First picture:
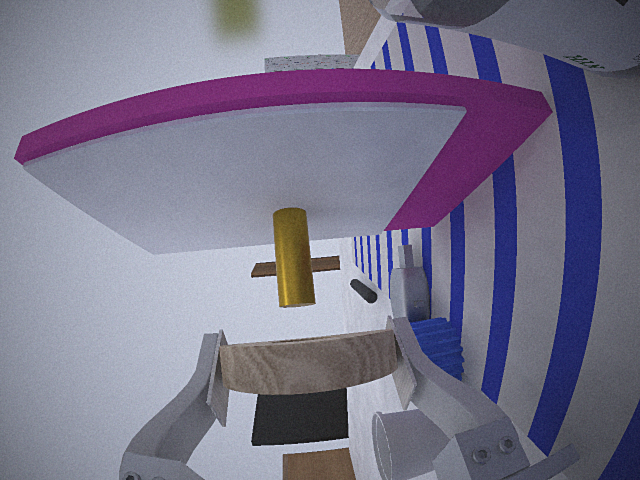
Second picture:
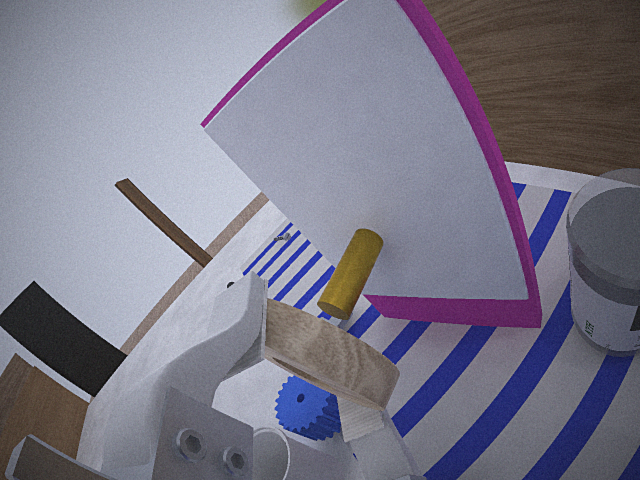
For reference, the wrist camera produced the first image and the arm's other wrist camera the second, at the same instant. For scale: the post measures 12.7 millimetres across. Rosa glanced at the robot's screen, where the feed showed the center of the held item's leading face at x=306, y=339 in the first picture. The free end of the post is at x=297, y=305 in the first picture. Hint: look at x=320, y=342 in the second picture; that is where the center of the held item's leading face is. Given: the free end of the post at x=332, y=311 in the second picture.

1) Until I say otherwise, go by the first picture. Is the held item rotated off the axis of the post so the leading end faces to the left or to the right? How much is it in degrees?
0 deg
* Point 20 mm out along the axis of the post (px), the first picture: x=303, y=363
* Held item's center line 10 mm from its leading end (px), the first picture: x=309, y=368
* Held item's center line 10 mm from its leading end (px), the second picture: x=307, y=367
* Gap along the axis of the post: 12 mm
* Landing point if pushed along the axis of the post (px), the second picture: x=335, y=313
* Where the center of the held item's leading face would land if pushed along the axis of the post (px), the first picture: x=302, y=305
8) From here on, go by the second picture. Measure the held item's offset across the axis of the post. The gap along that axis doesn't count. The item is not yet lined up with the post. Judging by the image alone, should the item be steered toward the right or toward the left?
Toward the left
